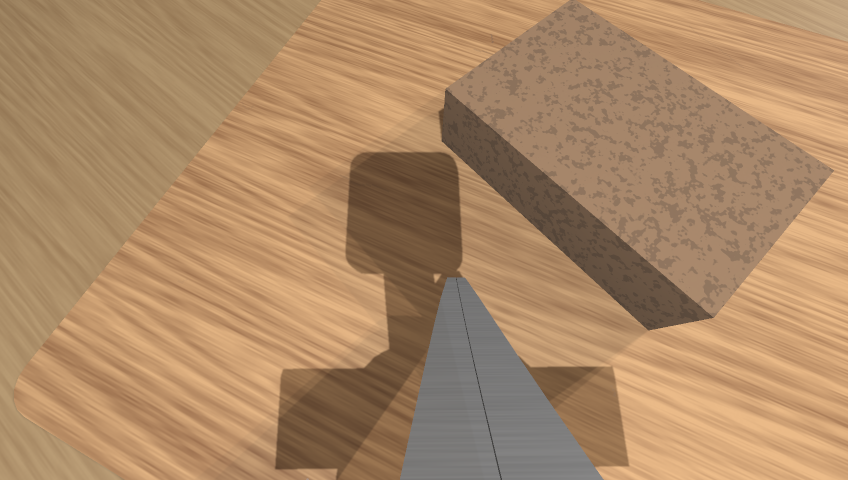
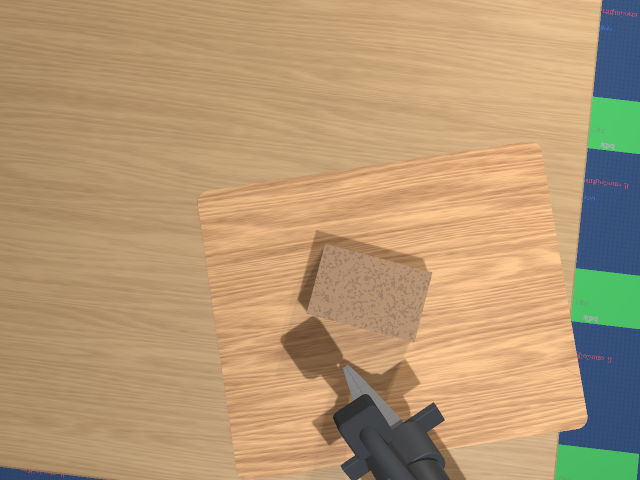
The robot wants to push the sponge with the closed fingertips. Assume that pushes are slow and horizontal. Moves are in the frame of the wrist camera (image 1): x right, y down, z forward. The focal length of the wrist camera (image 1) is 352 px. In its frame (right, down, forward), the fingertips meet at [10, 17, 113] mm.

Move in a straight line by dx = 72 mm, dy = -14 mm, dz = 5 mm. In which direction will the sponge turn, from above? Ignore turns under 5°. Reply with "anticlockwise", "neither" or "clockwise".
anticlockwise

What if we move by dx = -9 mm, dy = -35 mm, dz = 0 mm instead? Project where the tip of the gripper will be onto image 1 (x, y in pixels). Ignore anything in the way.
[425, 183]

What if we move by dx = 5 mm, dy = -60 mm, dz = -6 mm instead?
[472, 98]
